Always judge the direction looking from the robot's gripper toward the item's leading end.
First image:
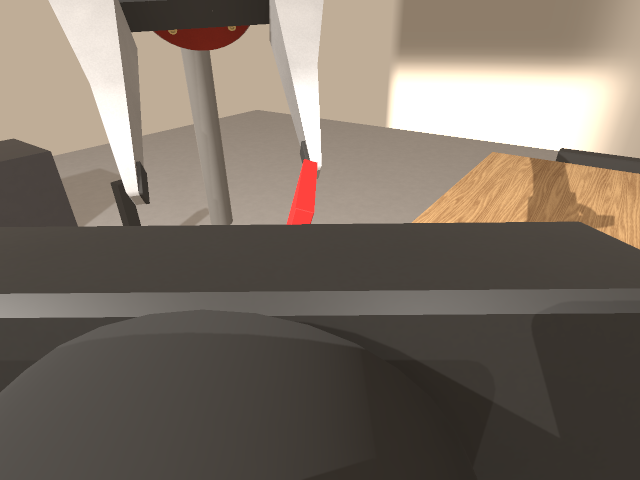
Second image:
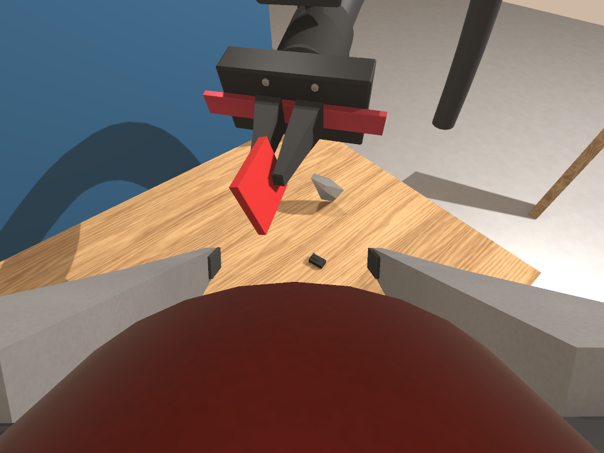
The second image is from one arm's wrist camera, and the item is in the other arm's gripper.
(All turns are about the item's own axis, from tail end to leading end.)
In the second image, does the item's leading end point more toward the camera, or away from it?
Toward
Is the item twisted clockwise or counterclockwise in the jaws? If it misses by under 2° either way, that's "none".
Clockwise
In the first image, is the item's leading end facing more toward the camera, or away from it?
Away
